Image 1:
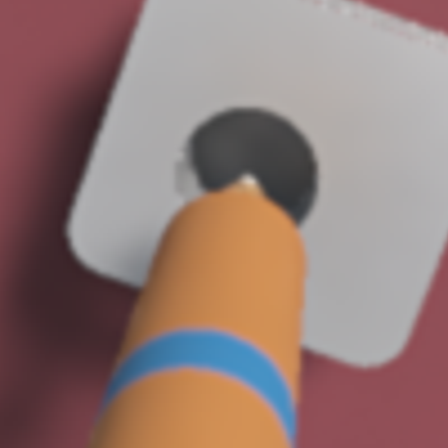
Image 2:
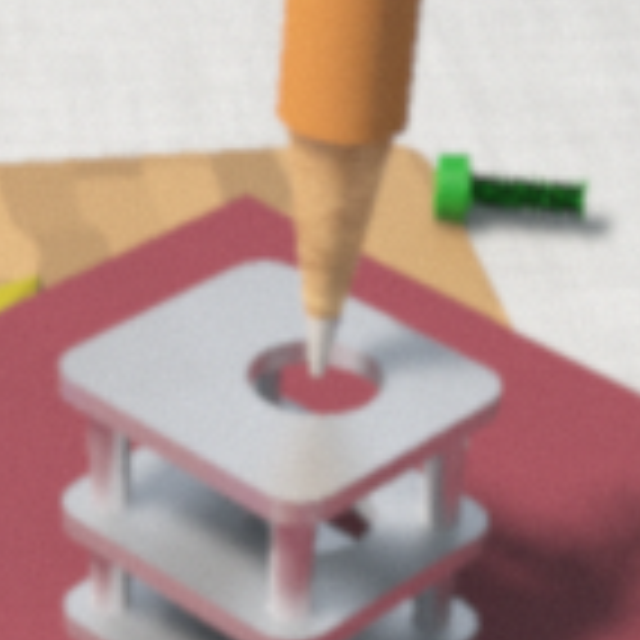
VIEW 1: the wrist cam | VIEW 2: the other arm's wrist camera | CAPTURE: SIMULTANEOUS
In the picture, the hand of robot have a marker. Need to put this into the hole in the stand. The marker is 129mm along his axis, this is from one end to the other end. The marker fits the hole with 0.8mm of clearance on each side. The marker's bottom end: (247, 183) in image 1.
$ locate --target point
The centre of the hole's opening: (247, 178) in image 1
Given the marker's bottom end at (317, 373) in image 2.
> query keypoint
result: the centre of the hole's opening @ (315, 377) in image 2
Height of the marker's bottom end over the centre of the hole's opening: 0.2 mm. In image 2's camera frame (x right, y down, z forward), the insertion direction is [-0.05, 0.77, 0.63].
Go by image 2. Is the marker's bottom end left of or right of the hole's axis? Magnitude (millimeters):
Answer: 0 mm
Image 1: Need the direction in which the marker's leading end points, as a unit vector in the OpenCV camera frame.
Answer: [0.02, -0.32, 0.95]
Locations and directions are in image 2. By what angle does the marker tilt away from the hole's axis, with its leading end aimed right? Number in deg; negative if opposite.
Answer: -2
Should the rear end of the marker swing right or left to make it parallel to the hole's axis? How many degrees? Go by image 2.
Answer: 2 degrees left
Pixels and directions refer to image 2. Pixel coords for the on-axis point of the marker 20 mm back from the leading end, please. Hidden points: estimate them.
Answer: (333, 212)
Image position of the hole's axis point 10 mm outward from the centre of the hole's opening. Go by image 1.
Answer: (243, 191)
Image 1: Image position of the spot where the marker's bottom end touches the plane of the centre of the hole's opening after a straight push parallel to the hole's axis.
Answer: (247, 182)
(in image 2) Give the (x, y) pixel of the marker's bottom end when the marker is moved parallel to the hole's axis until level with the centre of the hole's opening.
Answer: (317, 375)
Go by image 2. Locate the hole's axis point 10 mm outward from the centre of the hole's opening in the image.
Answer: (319, 302)
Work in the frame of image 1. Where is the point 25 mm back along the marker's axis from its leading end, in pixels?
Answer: (234, 246)
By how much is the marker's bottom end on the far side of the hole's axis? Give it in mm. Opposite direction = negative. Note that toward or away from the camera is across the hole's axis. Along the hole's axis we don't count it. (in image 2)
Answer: 0
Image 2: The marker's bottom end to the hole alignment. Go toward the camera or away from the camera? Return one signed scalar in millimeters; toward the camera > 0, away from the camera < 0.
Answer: 0
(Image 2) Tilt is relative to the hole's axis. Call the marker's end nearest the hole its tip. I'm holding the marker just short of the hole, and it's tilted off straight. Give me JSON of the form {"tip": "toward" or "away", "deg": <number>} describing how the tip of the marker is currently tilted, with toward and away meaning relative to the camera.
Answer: {"tip": "toward", "deg": 6}
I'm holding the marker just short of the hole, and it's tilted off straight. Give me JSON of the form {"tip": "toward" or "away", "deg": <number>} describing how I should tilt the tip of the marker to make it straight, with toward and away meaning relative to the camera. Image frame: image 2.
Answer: {"tip": "away", "deg": 6}
